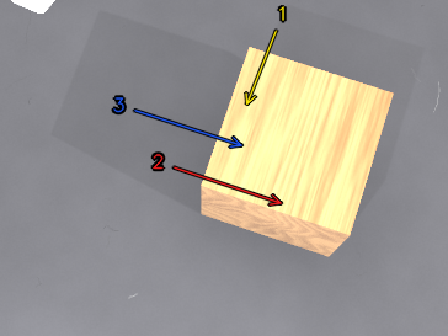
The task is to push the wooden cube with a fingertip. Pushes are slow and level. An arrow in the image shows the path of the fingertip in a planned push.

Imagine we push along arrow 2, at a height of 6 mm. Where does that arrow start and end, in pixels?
From (174, 167) to (280, 202)

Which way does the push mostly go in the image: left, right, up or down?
right

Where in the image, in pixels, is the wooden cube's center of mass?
(291, 157)

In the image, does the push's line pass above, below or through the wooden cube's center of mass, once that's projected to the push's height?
Below it

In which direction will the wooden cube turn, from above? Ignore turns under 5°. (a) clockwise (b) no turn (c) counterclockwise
c
